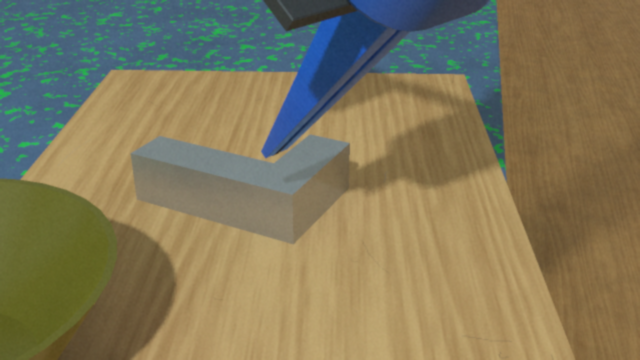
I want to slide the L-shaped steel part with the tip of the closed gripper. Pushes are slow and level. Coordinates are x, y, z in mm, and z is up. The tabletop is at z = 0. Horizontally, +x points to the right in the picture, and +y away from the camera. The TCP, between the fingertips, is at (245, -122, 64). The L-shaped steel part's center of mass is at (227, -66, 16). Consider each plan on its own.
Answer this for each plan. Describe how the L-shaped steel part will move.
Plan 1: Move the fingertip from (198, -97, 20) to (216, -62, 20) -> It slides, and turns clockwise by about 15° (seen from above).
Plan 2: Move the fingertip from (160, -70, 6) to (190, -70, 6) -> It slides, and turns clockwise by about 10° (seen from above).
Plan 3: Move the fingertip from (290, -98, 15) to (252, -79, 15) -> It slides along with almost no turn.
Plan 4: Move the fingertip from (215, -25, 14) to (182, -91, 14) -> It slides, and turns counterclockwise by about 45° (seen from above).
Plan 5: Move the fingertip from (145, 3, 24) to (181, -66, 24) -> It slides, and turns counterclockwise by about 20° (seen from above).
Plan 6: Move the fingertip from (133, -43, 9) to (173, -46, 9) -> It slides along with almost no turn.
